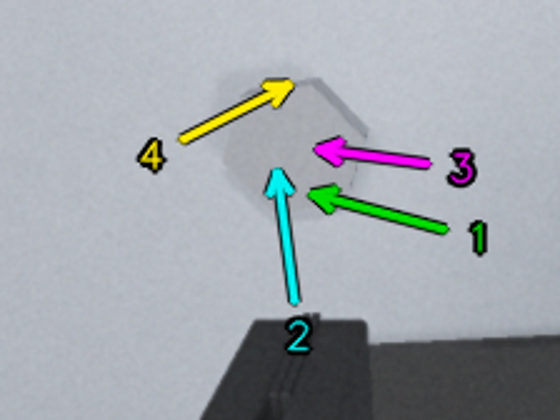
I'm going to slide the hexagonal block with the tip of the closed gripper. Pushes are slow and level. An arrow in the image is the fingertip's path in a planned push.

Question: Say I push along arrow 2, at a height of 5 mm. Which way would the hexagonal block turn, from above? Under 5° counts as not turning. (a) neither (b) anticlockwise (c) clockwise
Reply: c
